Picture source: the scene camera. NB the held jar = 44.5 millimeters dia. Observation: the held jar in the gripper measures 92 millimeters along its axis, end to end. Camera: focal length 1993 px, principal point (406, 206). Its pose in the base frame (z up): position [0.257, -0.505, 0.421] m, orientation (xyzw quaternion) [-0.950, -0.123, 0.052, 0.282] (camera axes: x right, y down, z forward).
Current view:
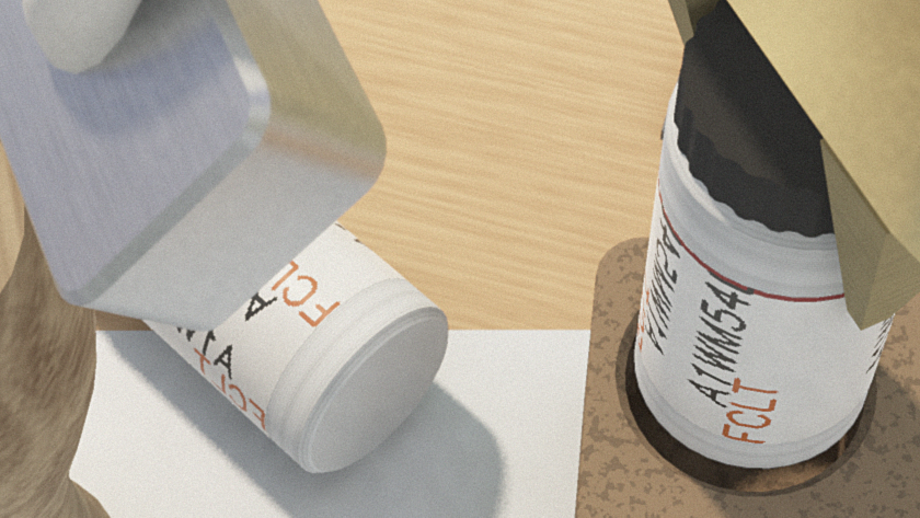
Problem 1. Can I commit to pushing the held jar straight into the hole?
Yes. It's lined up and straight, so push it straight in.
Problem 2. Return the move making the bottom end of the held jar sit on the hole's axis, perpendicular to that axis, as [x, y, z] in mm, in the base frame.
[-0.4, -0.5, 0.0]
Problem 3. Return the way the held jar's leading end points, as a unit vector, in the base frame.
[0.00, 0.00, -1.00]
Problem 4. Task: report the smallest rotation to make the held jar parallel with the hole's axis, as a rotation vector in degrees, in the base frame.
[0, 0, 0]
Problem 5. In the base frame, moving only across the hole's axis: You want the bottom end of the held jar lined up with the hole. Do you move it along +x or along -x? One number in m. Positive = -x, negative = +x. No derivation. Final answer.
0.0004
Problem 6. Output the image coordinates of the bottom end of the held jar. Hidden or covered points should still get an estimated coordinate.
(749, 367)
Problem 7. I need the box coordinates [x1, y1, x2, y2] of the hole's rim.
[626, 276, 865, 487]
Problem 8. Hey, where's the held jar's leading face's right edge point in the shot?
(854, 393)
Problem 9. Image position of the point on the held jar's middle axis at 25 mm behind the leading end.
(765, 301)
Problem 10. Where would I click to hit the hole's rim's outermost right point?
(864, 407)
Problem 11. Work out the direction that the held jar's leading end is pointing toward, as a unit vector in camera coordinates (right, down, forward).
[0.03, 0.55, 0.84]
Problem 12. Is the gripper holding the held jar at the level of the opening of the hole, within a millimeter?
No
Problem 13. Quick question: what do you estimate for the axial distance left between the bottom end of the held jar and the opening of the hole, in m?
0.0035
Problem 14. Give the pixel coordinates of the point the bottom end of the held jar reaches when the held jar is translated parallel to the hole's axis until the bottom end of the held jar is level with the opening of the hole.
(747, 376)
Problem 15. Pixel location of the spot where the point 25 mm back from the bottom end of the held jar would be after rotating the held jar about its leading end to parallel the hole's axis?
(765, 301)
